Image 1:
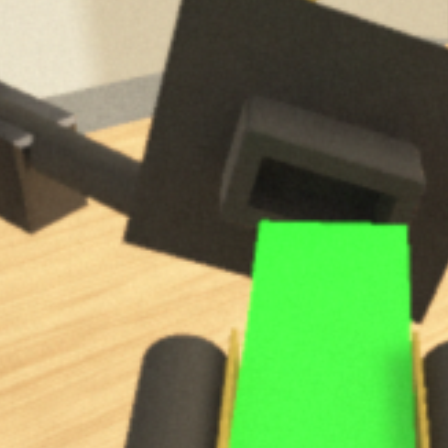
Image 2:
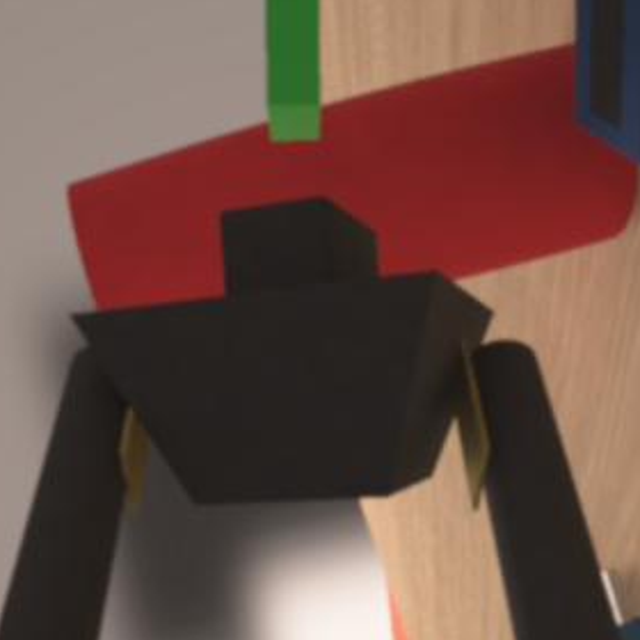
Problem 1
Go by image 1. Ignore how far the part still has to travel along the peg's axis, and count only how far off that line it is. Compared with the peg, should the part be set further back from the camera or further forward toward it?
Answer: Further forward

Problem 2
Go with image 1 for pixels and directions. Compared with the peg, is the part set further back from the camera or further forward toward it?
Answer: Further back

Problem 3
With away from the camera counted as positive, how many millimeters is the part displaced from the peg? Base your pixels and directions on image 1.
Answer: 1 mm

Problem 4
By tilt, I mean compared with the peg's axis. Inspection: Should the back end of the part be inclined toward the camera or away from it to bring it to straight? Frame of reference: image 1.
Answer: The back end should be inclined 4° toward the camera.

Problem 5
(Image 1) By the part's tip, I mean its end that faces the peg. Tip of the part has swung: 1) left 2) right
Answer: 2

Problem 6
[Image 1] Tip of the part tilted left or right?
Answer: Right

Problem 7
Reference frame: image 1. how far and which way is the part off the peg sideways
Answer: 2 mm left

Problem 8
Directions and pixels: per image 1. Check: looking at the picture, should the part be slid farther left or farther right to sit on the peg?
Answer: Farther right
